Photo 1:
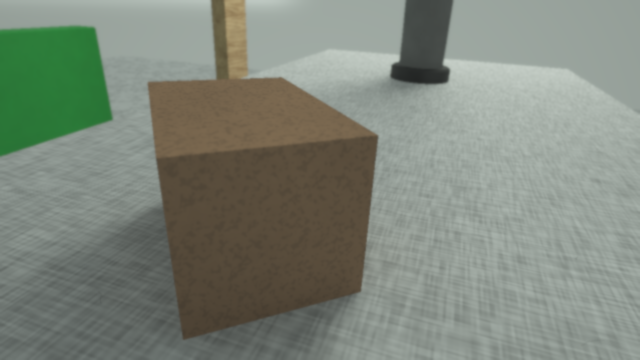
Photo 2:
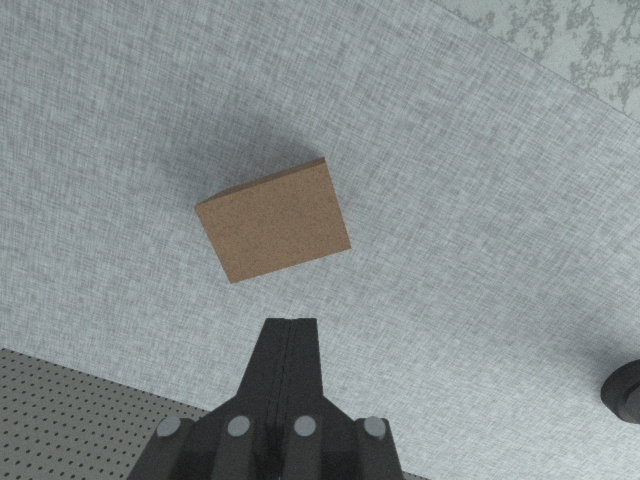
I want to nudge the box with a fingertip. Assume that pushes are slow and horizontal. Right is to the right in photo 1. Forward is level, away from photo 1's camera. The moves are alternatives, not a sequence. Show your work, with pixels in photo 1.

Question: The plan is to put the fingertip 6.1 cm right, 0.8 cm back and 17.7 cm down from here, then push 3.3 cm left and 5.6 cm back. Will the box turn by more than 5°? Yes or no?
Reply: Center of mass: (244, 177)
Path: (378, 207) to (311, 276)
Looking along the push, its line passes 4.7 cm left of the center of mass.
Pushing on the left turns it clockwise.
Answer: Yes

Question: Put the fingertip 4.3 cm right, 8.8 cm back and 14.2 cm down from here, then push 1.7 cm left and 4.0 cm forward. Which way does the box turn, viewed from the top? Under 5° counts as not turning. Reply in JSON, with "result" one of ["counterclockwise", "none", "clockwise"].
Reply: Center of mass: (244, 177)
Path: (368, 236) to (312, 177)
Looking along the push, its line passes 1.9 cm right of the center of mass.
Pushing on the right turns it counterclockwise.
Answer: {"result": "counterclockwise"}

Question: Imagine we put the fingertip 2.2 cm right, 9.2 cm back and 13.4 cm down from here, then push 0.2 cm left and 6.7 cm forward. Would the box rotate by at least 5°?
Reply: Center of mass: (244, 177)
Path: (295, 218) to (300, 136)
Looking along the push, its line passes 2.5 cm right of the center of mass.
Pushing on the right turns it counterclockwise.
Answer: Yes

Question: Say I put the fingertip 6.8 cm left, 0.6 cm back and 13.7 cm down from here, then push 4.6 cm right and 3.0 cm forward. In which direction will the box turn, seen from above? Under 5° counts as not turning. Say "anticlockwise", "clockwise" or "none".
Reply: Center of mass: (244, 177)
Path: (114, 122) to (227, 110)
Looking along the push, its line passes 5.0 cm left of the center of mass.
Pushing on the left turns it clockwise.
Answer: clockwise

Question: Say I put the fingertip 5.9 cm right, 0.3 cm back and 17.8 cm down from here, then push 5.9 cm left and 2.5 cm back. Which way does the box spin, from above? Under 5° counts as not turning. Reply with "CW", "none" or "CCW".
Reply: Center of mass: (244, 177)
Path: (374, 205) to (254, 227)
Looking along the push, its line passes 0.5 cm left of the center of mass.
Pushing on the left turns it clockwise.
Answer: CW

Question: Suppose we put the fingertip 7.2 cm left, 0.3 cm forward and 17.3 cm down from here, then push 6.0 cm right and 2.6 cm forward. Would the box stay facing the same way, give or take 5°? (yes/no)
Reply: Center of mass: (244, 177)
Path: (127, 181) to (249, 167)
Looking along the push, its line passes 5.2 cm left of the center of mass.
Pushing on the left turns it clockwise.
Answer: no

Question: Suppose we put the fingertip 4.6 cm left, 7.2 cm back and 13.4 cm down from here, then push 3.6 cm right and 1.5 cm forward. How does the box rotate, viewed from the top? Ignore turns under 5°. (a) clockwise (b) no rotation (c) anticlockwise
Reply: Center of mass: (244, 177)
Path: (79, 177) to (208, 163)
Looking along the push, its line passes 2.7 cm right of the center of mass.
Pushing on the right turns it counterclockwise.
Answer: c
